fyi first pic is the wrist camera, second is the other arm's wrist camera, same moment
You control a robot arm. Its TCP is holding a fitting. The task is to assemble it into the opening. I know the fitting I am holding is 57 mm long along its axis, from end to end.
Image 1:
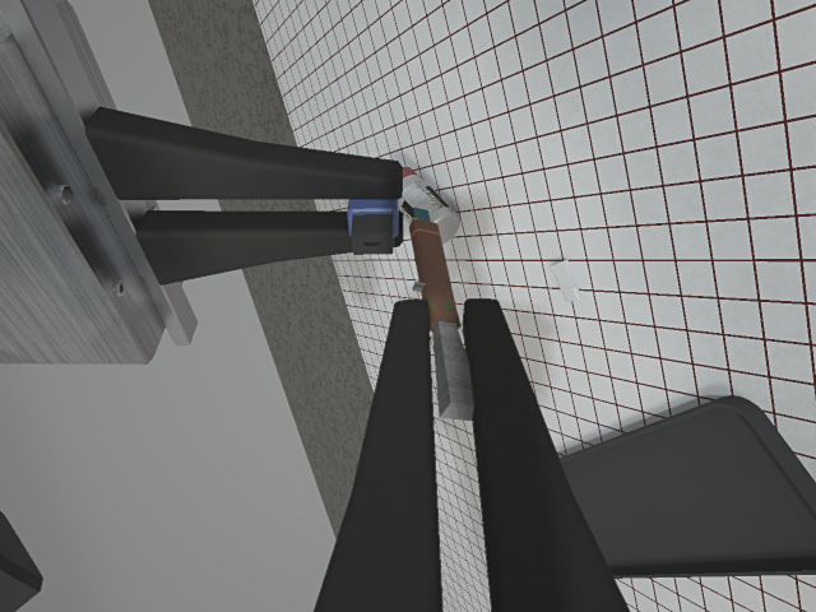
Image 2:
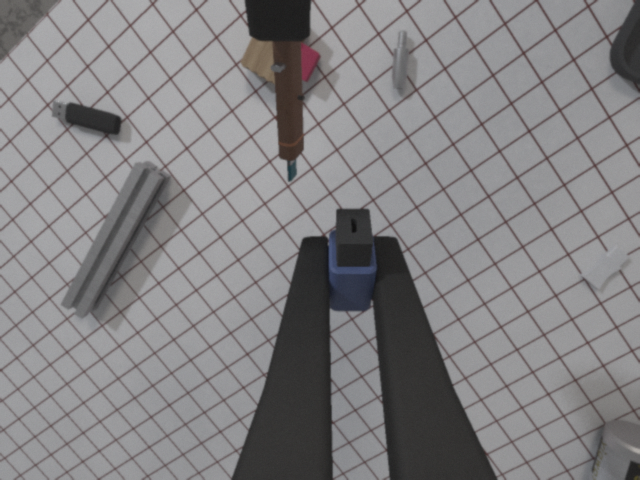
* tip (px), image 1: (420, 209)
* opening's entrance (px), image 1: (372, 244)
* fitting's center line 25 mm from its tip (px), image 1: (435, 282)
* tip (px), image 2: (292, 177)
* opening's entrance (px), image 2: (354, 225)
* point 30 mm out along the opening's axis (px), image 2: (364, 103)
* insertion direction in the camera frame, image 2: [0.00, 0.68, 0.73]
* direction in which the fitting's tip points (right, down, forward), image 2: [0.00, 0.75, 0.66]
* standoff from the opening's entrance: 3 mm
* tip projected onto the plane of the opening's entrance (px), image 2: (293, 188)
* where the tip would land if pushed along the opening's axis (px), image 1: (419, 201)
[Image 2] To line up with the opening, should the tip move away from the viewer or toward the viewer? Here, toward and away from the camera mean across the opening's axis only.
toward
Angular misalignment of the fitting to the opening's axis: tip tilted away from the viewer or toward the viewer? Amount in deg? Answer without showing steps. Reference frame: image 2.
5.8° toward
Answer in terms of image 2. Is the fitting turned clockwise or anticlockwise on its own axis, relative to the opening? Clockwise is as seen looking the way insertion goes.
clockwise
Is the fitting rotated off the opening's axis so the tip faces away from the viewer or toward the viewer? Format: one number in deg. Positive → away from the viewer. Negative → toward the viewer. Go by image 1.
0.0
